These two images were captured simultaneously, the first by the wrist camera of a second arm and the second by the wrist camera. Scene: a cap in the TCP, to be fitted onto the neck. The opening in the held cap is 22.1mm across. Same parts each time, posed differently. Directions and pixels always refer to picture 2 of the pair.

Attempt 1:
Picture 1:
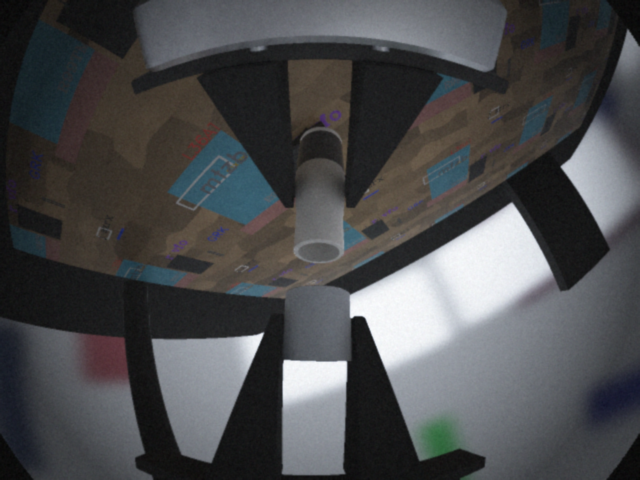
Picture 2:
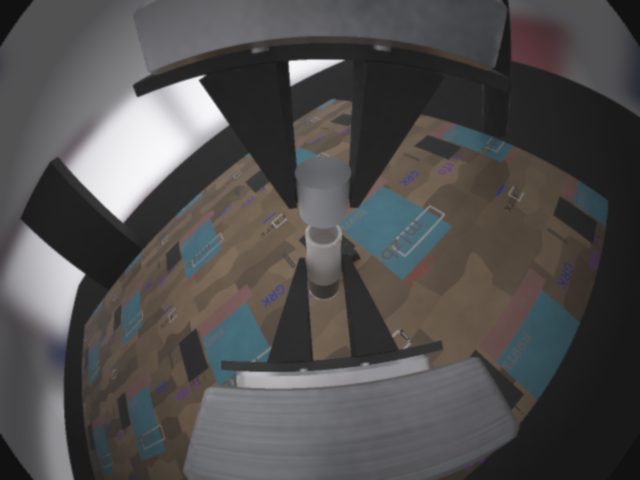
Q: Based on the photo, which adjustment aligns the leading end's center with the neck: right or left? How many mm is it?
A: 0 mm

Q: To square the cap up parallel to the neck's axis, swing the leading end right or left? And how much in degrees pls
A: Left, 0.1°

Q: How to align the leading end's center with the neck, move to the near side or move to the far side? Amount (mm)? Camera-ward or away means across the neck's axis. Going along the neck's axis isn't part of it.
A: 0 mm
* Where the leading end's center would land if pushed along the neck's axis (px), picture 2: (323, 232)
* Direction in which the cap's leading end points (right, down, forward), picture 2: [0.02, 0.59, 0.81]

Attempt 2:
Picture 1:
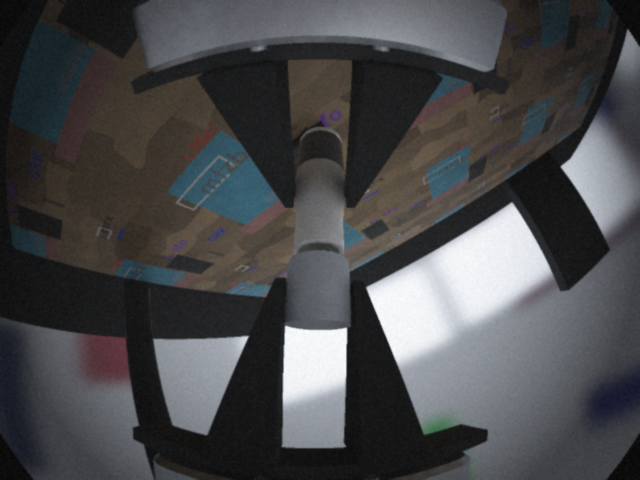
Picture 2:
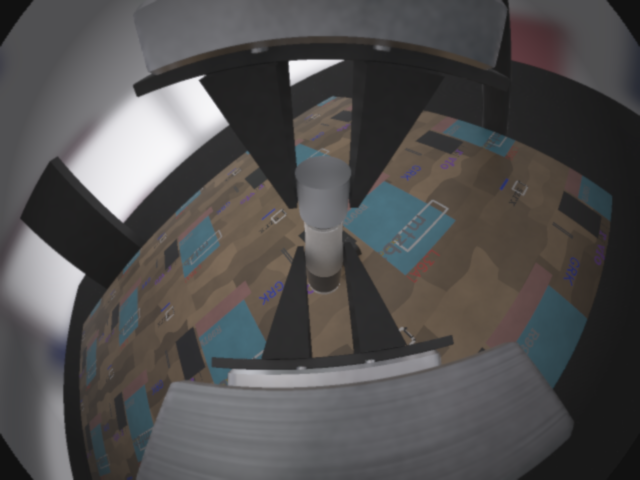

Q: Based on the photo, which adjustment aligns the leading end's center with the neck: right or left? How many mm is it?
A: 0 mm

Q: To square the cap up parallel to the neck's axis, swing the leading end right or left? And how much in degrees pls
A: 0.0°

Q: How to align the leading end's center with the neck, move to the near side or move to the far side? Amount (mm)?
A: 0 mm
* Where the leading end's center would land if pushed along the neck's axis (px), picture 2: (323, 216)
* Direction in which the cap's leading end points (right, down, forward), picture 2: [0.02, 0.59, 0.81]
